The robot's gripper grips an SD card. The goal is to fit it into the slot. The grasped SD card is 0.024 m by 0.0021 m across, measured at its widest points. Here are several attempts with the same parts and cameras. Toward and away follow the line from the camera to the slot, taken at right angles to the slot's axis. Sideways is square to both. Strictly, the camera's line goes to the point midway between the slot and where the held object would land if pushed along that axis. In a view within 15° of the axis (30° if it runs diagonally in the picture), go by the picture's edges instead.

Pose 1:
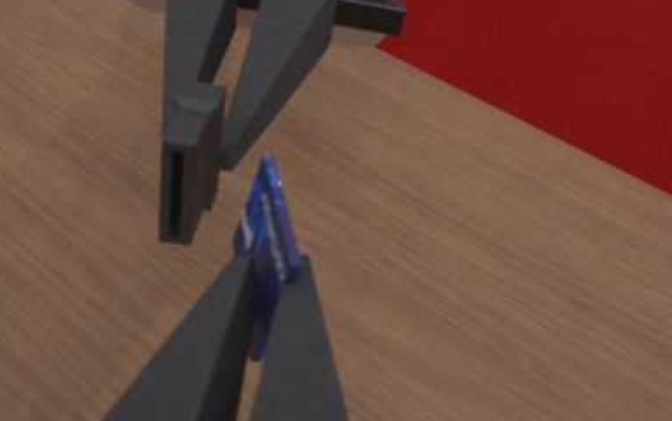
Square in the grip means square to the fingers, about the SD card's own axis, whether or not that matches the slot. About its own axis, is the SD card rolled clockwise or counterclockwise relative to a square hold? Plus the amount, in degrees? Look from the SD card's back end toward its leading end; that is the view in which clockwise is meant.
26.0 degrees clockwise

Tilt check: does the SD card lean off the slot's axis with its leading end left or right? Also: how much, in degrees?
16.8 degrees left

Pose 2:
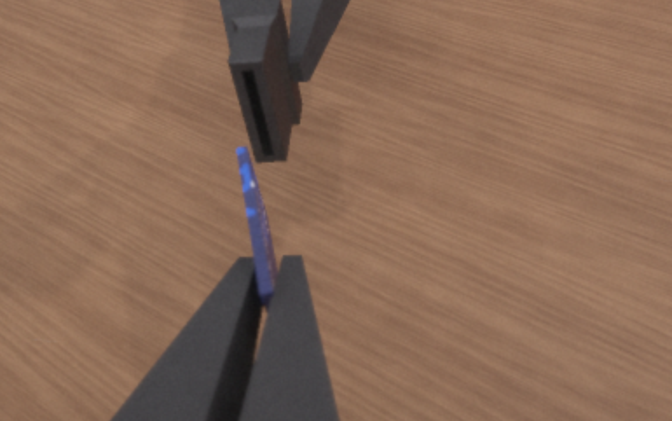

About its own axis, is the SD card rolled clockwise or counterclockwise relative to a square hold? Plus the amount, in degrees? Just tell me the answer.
1.4 degrees clockwise

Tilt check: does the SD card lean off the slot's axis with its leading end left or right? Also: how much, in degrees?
16.9 degrees left

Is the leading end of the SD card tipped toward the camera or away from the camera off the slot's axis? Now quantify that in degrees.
5.4 degrees toward

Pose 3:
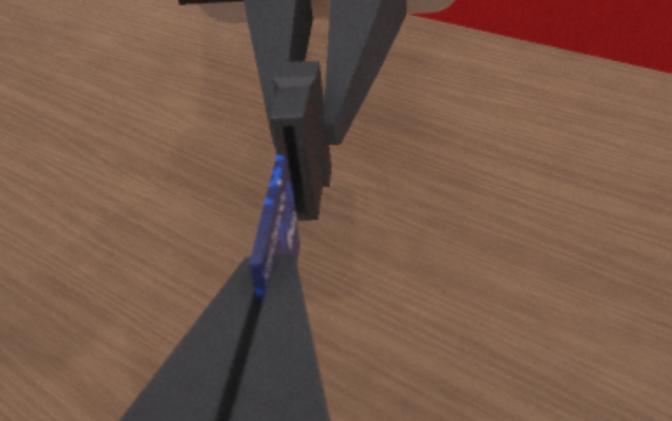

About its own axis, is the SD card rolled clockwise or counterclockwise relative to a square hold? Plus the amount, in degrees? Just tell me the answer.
0.0 degrees

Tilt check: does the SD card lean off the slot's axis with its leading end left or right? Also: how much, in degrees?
0.0 degrees

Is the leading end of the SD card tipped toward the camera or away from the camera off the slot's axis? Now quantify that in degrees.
0.0 degrees

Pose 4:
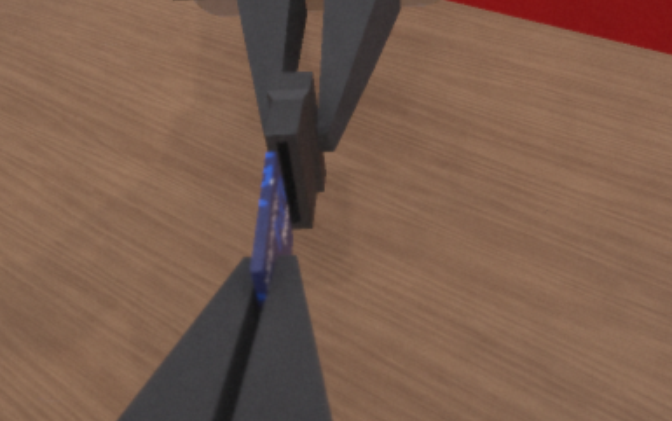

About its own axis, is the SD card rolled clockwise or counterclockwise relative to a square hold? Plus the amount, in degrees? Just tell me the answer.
0.8 degrees counterclockwise

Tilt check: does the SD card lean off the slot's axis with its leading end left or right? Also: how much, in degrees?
3.7 degrees left

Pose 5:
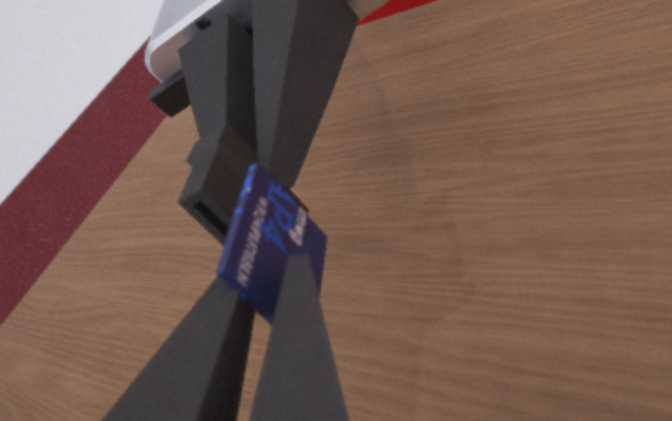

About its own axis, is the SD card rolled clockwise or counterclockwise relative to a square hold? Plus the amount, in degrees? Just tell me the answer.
31.3 degrees counterclockwise

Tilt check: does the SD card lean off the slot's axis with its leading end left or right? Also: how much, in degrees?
0.0 degrees

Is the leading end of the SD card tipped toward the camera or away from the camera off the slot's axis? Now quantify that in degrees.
0.0 degrees

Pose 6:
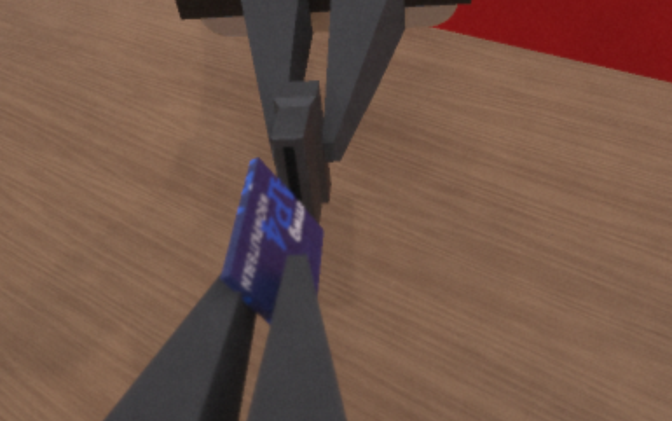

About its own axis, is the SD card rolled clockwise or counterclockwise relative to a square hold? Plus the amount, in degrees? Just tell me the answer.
27.7 degrees counterclockwise

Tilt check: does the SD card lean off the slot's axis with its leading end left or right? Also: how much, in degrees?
1.4 degrees left

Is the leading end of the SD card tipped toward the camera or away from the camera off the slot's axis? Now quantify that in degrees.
3.7 degrees toward

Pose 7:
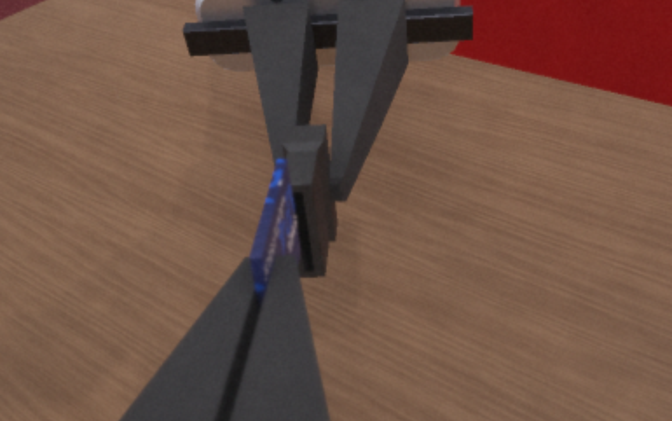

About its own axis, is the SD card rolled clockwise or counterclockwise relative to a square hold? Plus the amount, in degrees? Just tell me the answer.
0.0 degrees

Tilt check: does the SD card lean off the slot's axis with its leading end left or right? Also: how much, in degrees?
0.6 degrees right

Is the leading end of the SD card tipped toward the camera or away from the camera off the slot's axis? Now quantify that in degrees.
2.7 degrees away

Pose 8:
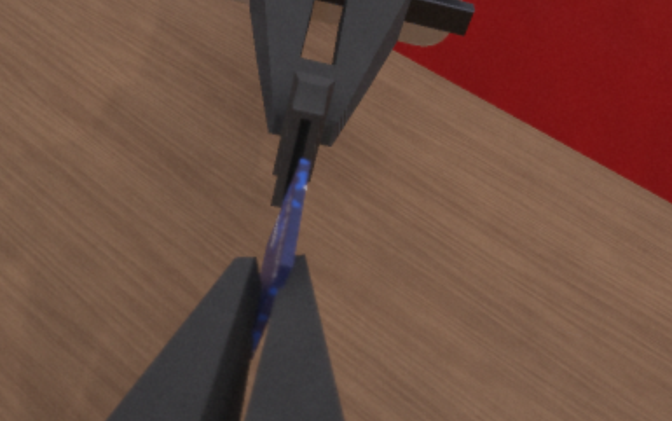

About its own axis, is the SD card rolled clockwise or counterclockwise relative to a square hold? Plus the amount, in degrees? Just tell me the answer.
25.0 degrees clockwise

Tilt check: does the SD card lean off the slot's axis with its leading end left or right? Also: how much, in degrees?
0.0 degrees

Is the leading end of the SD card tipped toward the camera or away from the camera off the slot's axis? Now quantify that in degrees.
0.0 degrees
